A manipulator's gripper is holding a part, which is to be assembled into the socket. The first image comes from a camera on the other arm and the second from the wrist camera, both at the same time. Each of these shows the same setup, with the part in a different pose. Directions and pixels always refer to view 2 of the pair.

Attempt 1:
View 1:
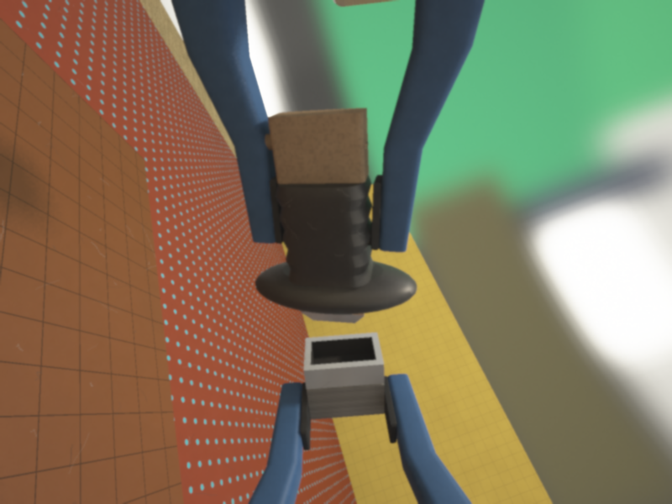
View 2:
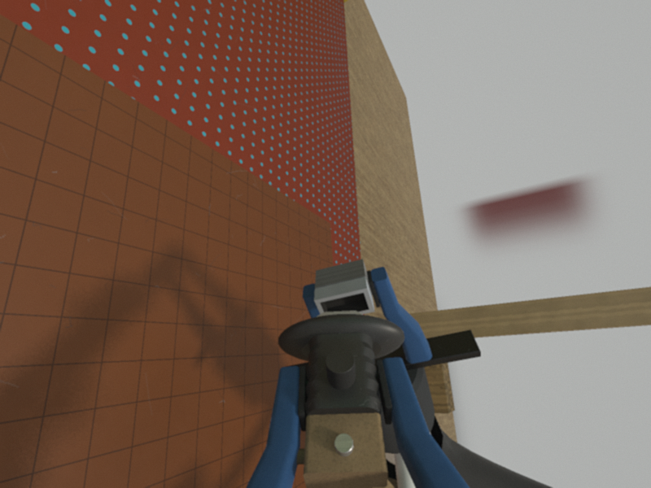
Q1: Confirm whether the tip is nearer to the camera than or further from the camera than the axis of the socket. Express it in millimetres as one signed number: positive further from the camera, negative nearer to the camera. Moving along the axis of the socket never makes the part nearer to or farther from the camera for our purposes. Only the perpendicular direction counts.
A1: -4.2
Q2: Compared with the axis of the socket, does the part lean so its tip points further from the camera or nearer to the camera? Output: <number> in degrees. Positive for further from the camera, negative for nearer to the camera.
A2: -1
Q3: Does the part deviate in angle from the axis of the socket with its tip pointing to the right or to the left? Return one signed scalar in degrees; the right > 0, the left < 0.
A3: 0

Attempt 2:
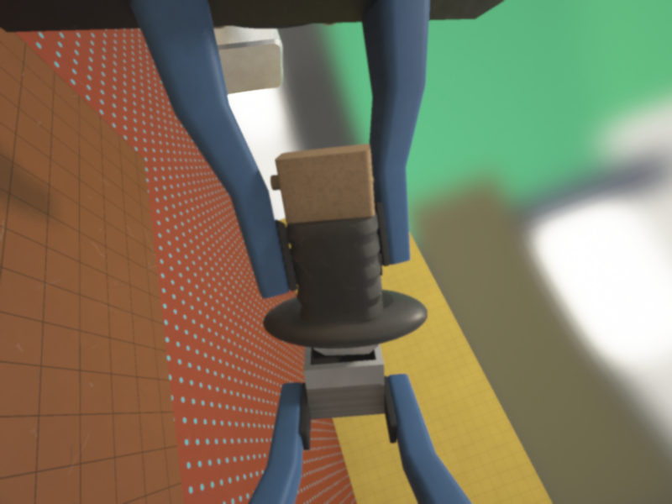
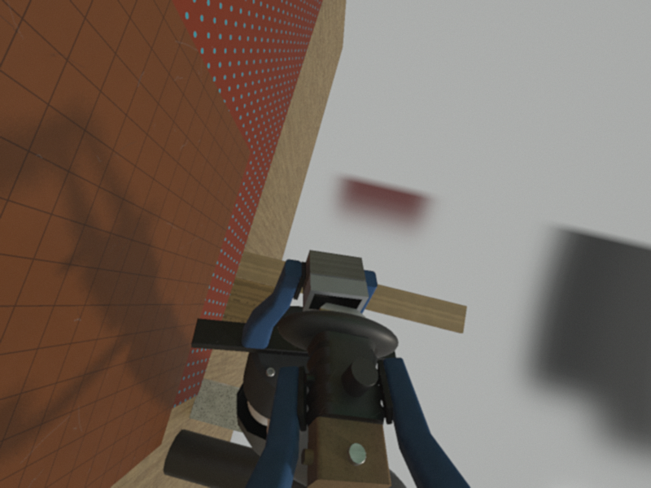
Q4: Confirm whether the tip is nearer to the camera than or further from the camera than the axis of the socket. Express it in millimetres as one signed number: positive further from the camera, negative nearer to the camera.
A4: 1.7
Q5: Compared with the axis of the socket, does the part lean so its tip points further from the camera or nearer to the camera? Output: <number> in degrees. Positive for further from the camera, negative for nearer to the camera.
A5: 2
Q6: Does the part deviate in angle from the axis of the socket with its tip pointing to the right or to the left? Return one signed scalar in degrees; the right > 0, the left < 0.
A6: 2

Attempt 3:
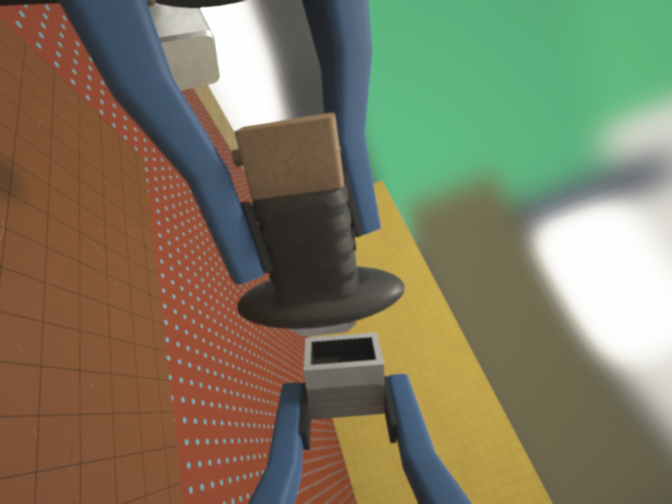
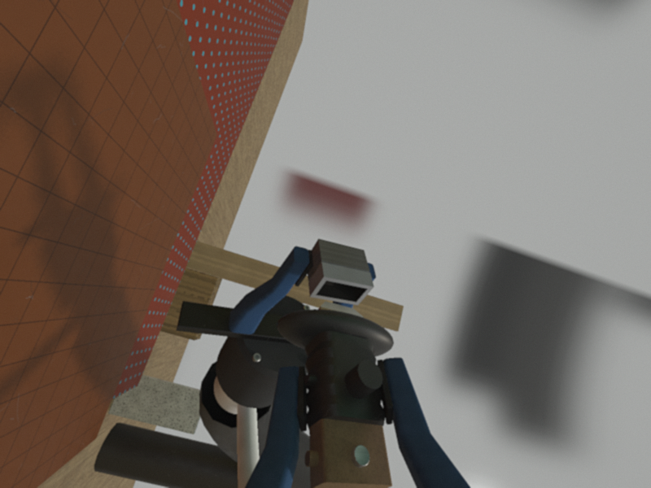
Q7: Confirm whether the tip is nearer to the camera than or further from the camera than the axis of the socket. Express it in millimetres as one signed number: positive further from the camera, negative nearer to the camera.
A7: -2.6
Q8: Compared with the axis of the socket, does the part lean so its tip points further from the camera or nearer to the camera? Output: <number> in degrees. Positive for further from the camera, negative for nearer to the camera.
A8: 2
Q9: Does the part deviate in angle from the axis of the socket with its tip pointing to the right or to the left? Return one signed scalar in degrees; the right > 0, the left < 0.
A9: 4

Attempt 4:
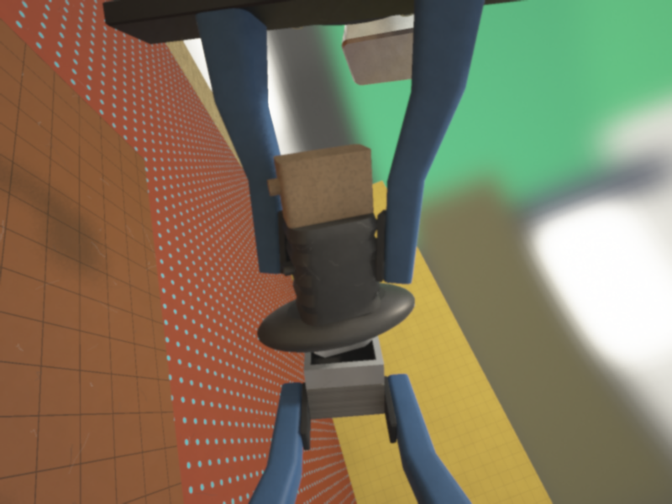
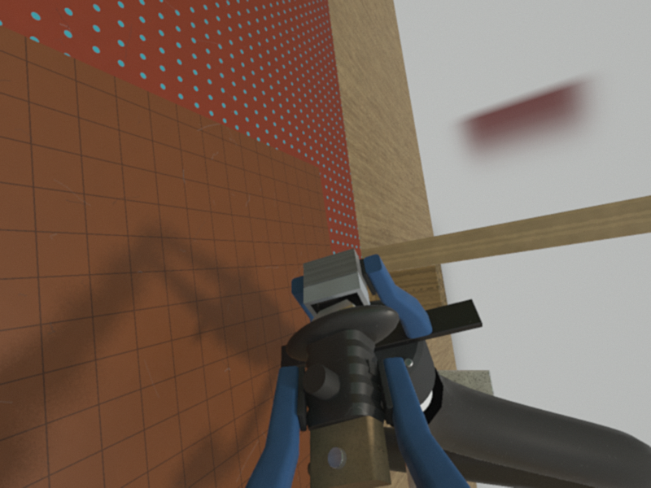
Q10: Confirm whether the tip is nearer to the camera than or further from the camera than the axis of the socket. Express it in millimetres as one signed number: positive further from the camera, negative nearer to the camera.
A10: -0.4
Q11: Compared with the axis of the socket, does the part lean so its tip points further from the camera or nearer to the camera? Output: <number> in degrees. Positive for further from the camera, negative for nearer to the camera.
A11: 0
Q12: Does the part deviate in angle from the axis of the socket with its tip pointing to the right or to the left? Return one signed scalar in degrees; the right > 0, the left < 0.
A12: 1

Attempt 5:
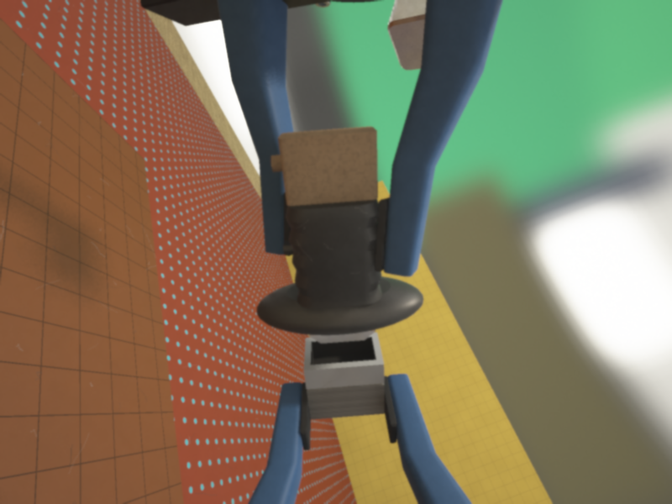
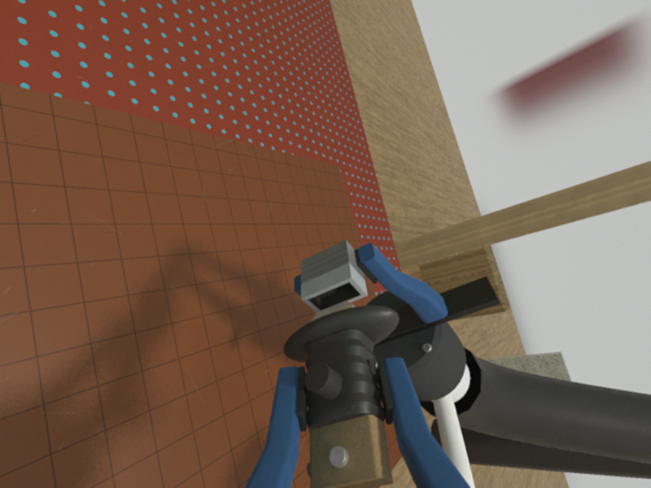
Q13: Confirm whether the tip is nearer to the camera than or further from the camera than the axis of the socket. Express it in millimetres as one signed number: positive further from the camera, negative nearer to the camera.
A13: -0.1
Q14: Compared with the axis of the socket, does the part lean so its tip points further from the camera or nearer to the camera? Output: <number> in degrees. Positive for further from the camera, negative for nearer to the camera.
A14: 1
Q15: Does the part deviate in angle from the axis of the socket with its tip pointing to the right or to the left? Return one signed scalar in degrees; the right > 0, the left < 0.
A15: 0

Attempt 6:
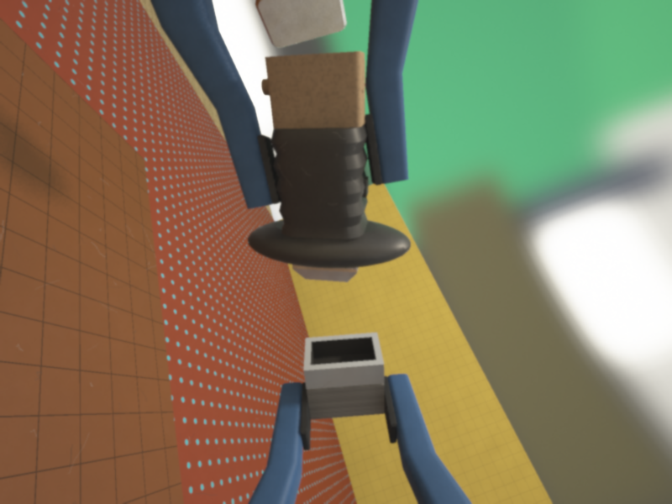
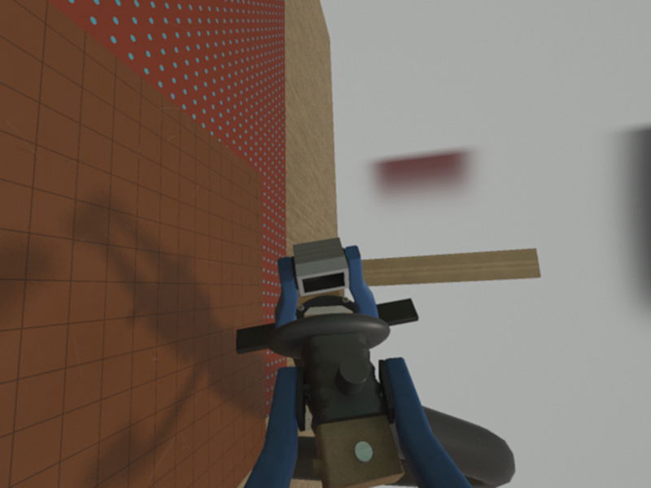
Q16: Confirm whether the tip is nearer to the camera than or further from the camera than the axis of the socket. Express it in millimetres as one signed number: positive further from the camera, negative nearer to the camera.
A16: -9.7
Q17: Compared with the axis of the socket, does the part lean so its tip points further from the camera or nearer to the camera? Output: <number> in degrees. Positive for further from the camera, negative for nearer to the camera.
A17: 0
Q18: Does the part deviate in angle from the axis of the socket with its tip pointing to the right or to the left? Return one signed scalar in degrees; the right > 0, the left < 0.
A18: -2
